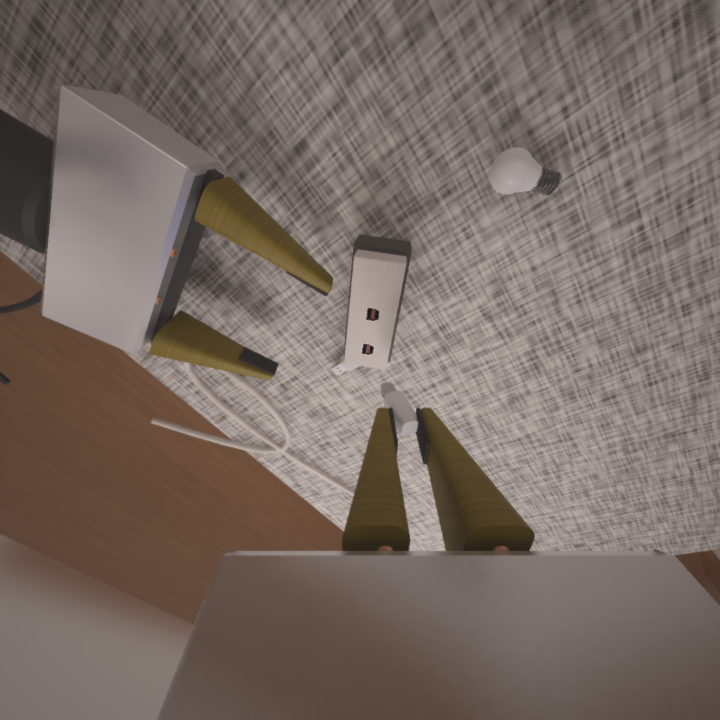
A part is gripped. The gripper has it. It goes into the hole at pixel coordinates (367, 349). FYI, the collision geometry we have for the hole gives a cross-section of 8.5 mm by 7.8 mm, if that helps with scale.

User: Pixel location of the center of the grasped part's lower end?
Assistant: (386, 387)
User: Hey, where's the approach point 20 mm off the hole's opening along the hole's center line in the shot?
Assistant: (364, 366)
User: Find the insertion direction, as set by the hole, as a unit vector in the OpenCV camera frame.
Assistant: [0.12, -0.55, 0.83]
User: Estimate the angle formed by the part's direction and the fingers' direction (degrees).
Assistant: 18
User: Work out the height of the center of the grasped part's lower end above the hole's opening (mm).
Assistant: 20.7
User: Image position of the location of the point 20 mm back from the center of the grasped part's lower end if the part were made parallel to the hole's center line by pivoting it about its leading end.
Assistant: (384, 408)
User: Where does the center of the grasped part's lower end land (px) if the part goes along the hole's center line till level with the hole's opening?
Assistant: (387, 368)
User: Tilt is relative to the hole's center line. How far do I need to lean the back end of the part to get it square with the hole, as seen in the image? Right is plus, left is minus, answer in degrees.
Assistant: -23°
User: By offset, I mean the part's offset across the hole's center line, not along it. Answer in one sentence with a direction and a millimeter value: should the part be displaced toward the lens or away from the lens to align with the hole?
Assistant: It should be displaced 13.0 mm toward the lens.
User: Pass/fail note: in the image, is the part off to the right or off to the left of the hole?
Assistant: Off to the right
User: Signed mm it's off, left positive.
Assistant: -14.9 mm
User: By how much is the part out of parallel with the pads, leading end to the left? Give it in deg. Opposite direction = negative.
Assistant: 16
